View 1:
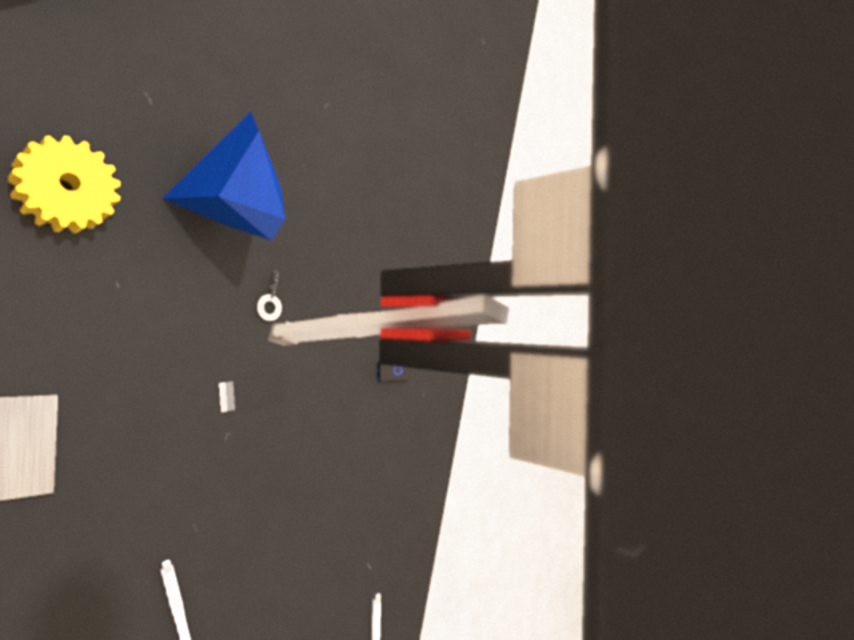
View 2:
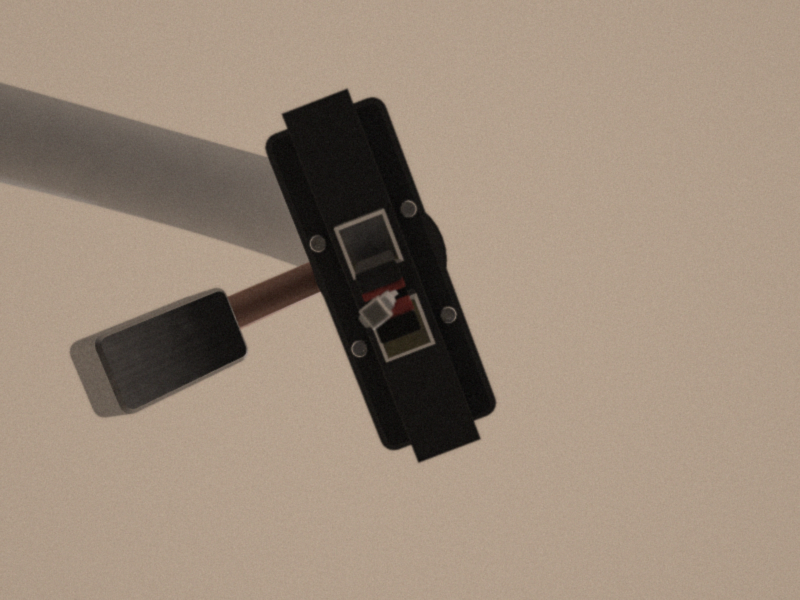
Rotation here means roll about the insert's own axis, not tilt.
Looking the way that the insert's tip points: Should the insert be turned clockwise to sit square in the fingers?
no
